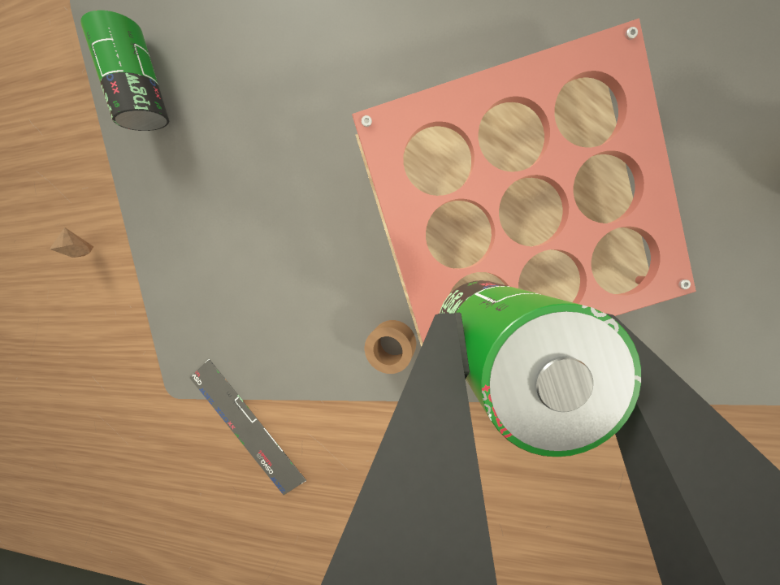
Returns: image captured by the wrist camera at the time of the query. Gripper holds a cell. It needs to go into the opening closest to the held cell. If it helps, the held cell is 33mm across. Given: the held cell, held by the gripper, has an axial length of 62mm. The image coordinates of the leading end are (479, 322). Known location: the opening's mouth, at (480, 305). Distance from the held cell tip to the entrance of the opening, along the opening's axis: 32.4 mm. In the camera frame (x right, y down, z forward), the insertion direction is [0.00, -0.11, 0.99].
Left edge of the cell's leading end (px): (438, 322)
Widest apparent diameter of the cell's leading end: 85 px
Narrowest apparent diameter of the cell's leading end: 81 px
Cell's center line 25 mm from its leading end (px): (501, 338)
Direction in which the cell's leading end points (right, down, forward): [0.00, -0.11, 0.99]
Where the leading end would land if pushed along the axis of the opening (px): (461, 308)
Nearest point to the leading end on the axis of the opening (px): (503, 318)
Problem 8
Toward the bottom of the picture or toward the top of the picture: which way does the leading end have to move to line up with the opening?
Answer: Up
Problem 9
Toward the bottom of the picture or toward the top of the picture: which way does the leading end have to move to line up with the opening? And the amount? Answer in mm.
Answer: 1.4 mm up
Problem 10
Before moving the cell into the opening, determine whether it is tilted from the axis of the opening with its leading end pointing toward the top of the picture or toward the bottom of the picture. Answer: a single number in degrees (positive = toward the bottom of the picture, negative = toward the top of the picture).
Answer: 0
